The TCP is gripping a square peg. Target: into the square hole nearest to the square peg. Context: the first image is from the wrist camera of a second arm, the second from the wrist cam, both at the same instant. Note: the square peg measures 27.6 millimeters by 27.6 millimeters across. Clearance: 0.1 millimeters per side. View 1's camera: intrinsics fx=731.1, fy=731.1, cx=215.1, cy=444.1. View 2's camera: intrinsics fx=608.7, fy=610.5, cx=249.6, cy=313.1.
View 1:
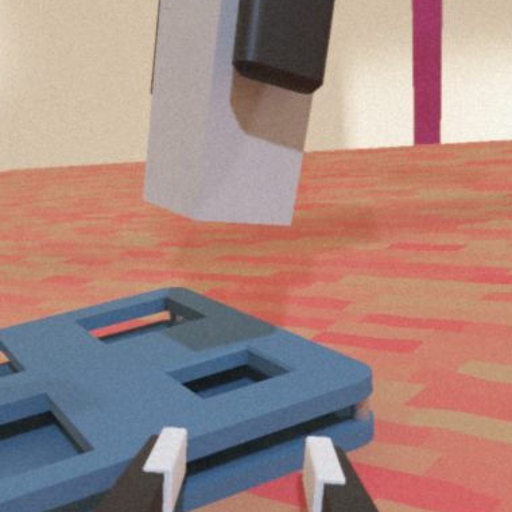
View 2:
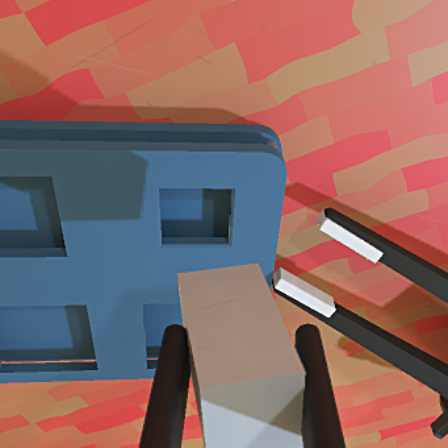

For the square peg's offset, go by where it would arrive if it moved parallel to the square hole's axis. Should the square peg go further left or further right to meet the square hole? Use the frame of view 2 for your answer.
left
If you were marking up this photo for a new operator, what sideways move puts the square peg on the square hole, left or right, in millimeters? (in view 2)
Left, 7.0 mm
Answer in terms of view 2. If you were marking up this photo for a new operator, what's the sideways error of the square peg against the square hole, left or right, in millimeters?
Right, 7.0 mm
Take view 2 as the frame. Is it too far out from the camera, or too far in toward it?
Too far out from the camera, 1.3 mm.
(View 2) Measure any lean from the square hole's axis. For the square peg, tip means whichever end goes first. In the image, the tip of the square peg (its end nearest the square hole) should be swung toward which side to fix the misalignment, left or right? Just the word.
right
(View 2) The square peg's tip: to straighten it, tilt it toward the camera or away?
Toward, by 14.1°.
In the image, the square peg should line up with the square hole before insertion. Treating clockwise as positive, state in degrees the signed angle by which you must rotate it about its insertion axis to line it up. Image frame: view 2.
+4.3°
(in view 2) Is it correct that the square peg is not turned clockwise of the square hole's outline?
Yes
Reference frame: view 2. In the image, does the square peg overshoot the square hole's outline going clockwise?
No.
